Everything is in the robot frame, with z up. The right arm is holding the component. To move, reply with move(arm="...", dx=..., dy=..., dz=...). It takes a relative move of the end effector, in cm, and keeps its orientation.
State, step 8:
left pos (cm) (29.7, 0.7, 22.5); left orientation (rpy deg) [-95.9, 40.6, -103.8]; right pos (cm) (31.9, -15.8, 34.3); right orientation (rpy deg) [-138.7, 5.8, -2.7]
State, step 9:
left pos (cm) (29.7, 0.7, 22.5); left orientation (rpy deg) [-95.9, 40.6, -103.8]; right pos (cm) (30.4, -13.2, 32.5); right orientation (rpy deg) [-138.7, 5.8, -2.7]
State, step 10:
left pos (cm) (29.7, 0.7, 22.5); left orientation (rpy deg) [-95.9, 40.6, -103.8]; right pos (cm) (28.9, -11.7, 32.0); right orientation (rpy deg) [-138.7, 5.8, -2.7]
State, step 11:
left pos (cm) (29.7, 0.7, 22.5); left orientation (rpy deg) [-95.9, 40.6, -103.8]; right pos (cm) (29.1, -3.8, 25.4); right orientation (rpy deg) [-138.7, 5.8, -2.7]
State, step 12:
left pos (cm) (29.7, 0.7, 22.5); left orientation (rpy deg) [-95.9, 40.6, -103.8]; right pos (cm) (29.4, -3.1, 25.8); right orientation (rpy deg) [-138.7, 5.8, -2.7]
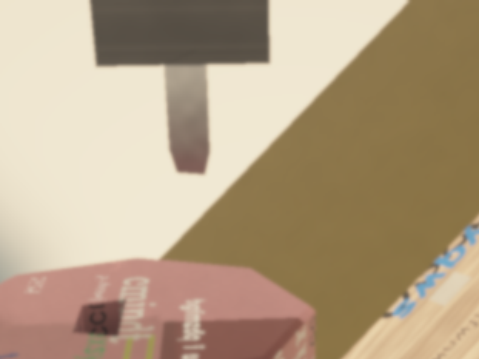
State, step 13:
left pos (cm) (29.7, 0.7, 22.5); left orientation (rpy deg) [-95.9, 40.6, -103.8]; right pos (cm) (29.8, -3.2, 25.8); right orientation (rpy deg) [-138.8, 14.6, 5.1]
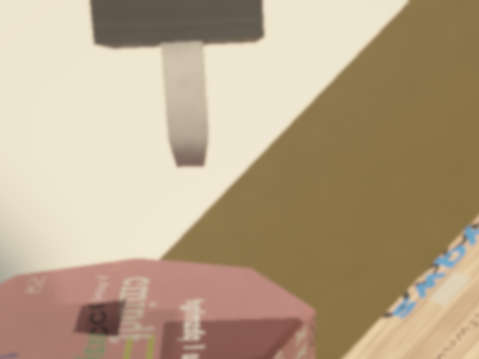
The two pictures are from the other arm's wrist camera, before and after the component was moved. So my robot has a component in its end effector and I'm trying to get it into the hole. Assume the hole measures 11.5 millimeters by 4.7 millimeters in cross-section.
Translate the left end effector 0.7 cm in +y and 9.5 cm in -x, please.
move(arm="left", dx=-9.5, dy=0.7, dz=0.0)
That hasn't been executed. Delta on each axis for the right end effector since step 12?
(0.4, -0.1, 0.0)
